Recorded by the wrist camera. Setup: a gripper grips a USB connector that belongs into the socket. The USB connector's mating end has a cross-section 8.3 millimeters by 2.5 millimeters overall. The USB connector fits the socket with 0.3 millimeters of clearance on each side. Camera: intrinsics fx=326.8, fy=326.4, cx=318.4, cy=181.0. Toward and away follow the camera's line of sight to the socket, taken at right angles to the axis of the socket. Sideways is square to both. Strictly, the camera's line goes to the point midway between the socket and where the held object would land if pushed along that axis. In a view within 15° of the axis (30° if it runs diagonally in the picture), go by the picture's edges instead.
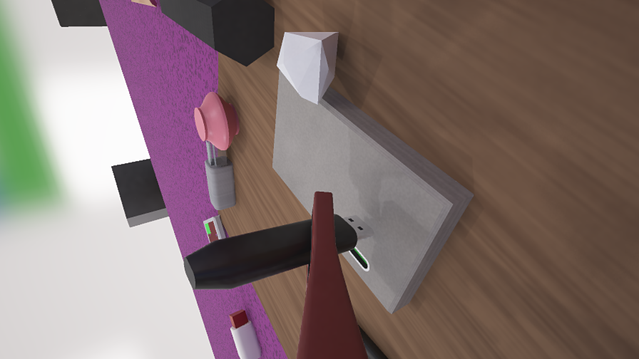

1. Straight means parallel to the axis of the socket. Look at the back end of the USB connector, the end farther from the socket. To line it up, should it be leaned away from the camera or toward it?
Away
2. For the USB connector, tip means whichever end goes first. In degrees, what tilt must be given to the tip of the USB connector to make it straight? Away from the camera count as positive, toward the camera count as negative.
-9°
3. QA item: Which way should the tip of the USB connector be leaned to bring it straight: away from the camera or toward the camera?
The tip should be leaned 9° toward the camera.
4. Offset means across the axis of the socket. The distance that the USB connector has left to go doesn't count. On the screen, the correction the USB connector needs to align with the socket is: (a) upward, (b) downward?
(b) downward
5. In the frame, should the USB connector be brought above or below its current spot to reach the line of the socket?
Below
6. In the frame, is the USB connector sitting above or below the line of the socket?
Above
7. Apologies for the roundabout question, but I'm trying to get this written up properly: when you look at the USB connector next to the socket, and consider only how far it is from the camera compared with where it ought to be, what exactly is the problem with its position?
It's too close to the camera
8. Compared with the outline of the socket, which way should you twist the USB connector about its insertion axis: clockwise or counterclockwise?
Twist it clockwise.
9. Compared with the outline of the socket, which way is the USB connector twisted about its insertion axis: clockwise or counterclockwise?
It's twisted counterclockwise.
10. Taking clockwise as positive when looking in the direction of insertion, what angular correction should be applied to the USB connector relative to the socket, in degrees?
7°
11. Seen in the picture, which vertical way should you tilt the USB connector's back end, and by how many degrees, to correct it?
Down, 5°
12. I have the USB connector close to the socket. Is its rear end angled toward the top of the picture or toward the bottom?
Top
